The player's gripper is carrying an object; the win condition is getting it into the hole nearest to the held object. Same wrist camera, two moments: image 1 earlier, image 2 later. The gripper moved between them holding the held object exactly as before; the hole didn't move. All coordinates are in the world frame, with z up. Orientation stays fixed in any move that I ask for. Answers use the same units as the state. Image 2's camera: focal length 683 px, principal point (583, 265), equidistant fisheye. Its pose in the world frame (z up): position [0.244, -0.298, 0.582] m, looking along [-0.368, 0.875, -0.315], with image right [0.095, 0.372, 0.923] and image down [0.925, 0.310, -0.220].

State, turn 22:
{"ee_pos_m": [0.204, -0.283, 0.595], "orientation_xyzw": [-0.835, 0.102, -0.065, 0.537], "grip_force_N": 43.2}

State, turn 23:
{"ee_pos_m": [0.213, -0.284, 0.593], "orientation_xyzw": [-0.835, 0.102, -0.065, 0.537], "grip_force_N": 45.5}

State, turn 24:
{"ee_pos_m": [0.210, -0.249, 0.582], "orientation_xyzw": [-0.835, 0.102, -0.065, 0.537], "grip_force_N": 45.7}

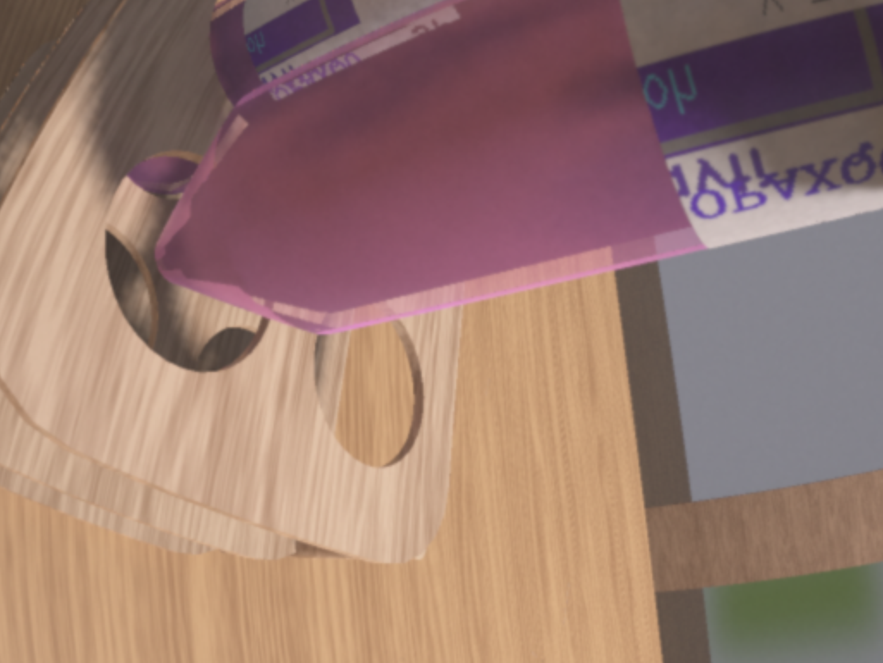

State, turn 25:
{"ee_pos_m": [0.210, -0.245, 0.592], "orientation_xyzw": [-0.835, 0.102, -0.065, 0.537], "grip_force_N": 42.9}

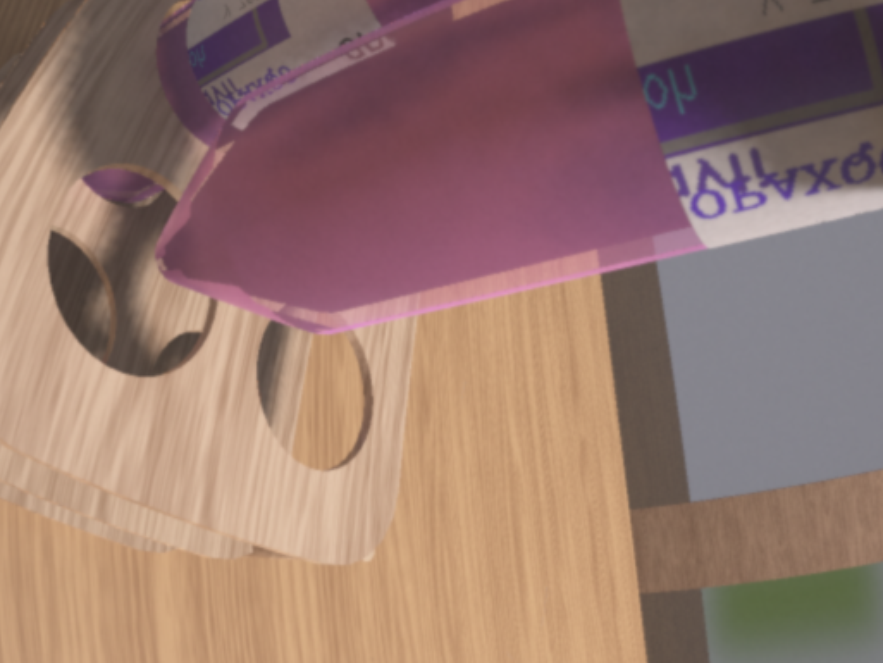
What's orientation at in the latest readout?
[-0.835, 0.102, -0.065, 0.537]

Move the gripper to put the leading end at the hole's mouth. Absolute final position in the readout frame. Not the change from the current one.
[0.209, -0.245, 0.582]

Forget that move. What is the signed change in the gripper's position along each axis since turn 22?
[0.006, 0.038, -0.003]

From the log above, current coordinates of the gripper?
[0.210, -0.245, 0.592]
